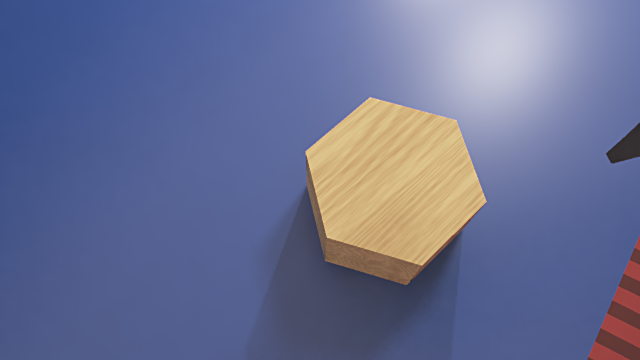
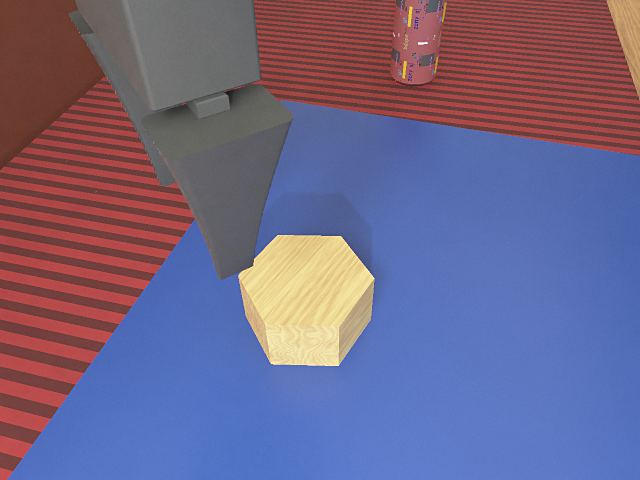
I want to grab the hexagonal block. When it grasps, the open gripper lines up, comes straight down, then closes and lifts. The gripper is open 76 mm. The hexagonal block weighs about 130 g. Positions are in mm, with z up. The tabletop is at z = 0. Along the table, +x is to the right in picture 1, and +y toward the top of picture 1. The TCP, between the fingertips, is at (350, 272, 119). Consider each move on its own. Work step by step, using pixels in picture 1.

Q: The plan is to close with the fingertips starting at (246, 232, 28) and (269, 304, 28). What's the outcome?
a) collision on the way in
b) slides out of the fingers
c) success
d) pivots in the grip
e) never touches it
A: Open fingertips: (291, 234) and (337, 104)
Their height above the table: 28 mm
Way in: clear.
The fingers overlap it by 16 mm from their tips.
They meet a corner or a slope.
That's too steep for friction to hold.
Answer: b

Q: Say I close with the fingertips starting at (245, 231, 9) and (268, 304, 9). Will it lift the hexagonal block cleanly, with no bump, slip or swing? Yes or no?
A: Open fingertips: (291, 246) and (334, 122)
Their height above the table: 9 mm
Way in: clear.
The fingers overlap it by 35 mm from their tips.
They meet a corner or a slope.
That's too steep for friction to hold.
Answer: No
